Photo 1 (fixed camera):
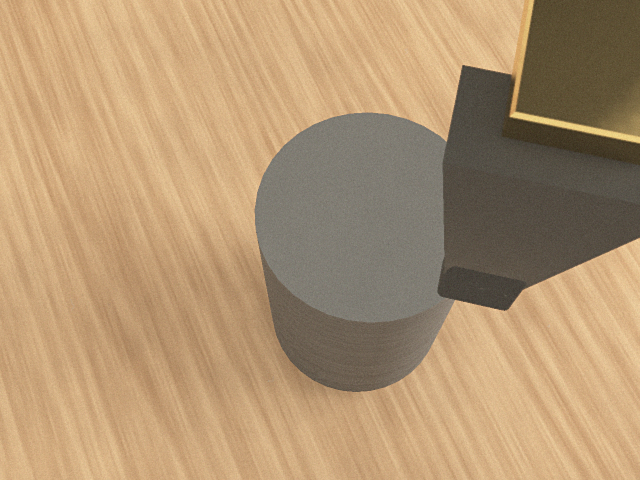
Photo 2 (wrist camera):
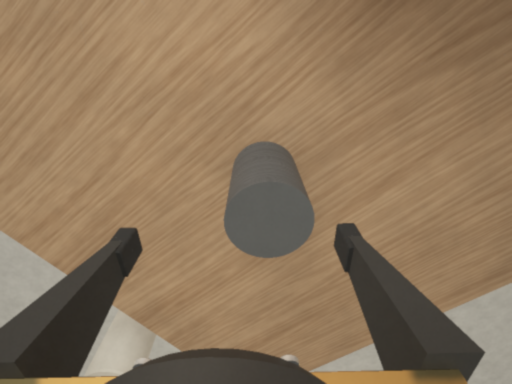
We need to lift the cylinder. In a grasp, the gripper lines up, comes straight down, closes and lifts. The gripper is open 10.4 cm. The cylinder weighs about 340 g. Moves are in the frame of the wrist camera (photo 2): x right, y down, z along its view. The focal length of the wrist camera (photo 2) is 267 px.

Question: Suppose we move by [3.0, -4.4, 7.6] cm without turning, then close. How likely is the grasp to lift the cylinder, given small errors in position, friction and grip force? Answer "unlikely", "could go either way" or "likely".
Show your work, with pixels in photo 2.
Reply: Open fingertips: [217, 169] and [344, 166]
Their height above the table: 6.7 cm
Way in: clear.
The fingers overlap it by 3.2 cm from their tips.
They meet a corner or a slope.
That's too steep for friction to hold.
Answer: unlikely
